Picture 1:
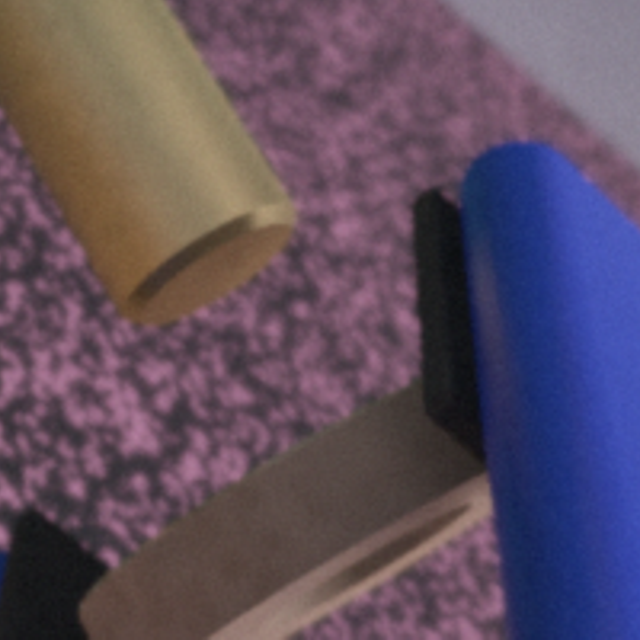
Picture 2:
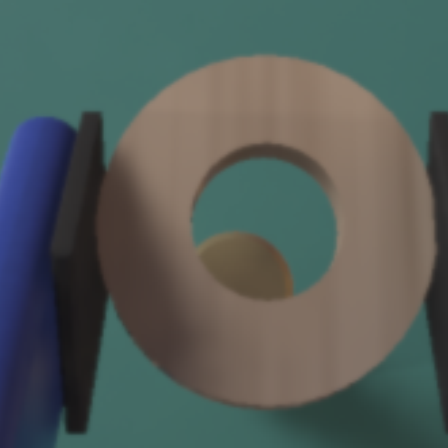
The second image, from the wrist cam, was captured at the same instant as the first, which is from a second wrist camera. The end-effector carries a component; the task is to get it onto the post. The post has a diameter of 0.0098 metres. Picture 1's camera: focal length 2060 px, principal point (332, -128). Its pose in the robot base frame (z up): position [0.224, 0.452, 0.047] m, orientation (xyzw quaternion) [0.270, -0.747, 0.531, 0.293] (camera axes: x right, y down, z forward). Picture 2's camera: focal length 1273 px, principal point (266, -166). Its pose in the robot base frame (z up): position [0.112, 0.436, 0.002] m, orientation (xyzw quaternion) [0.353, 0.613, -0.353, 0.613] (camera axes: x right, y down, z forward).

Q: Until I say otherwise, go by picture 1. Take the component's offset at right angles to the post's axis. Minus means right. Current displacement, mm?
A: 0.9 mm
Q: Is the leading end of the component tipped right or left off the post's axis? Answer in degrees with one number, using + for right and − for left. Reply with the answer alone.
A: 2.8
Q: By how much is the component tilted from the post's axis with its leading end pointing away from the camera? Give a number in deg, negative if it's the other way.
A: -1.7
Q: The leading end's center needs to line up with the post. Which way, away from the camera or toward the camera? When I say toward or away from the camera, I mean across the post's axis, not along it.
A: toward
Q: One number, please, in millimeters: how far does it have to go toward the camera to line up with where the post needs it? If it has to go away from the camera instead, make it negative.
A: +3.7 mm
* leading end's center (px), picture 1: (316, 475)
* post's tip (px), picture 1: (217, 275)
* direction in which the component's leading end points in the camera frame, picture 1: [-0.49, -0.80, 0.36]
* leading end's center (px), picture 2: (264, 232)
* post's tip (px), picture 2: (235, 290)
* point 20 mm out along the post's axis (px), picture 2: (229, 248)
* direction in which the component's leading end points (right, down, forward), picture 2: [-0.06, 0.47, 0.88]
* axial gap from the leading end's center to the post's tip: 9.9 mm
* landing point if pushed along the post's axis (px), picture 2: (264, 253)
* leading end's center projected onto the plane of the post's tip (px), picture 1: (211, 301)
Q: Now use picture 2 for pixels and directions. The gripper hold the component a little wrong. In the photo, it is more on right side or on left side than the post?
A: Right side
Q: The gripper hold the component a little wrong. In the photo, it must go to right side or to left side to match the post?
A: Left side
